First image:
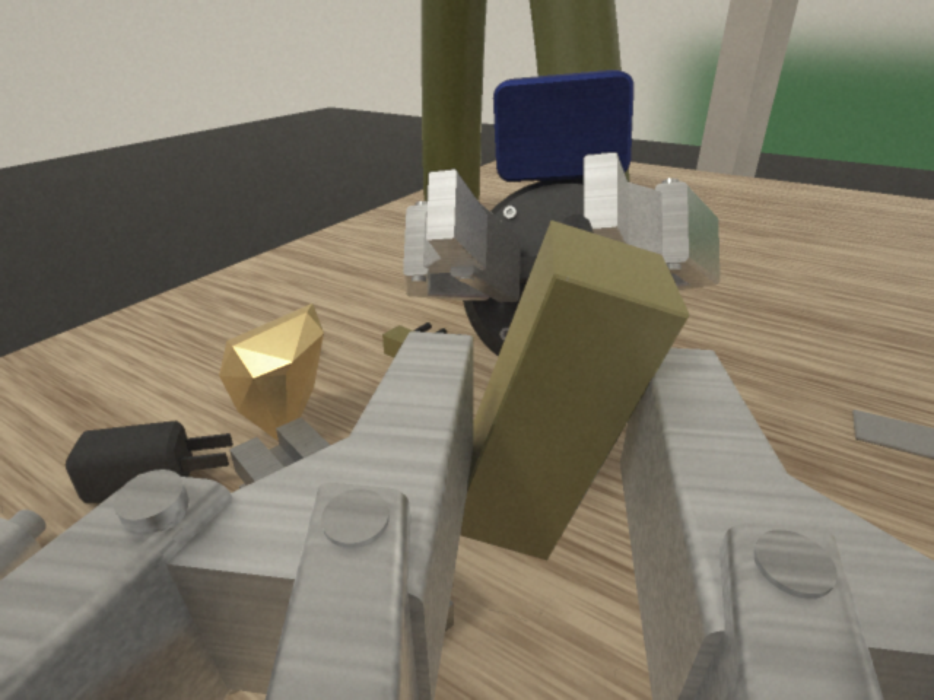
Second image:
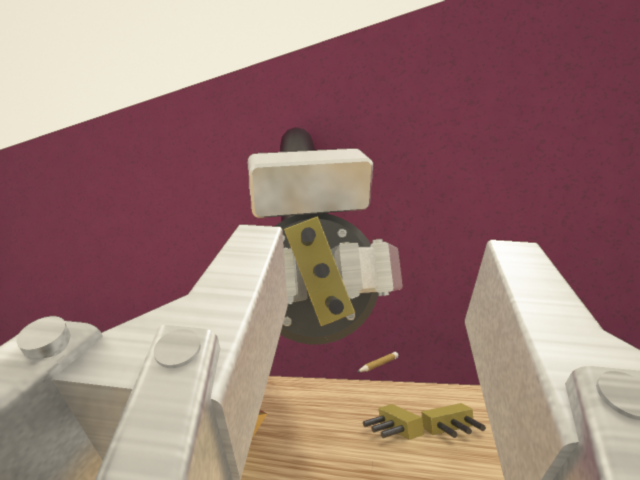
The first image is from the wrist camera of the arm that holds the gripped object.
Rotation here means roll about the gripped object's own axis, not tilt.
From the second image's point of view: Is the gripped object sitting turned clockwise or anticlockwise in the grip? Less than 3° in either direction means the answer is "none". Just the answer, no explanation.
anticlockwise

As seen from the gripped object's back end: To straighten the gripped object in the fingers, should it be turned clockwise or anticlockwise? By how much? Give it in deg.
anticlockwise, 16°

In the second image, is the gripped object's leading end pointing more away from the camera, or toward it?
toward

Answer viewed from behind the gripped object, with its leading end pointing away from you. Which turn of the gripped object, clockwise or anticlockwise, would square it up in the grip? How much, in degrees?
anticlockwise, 16°
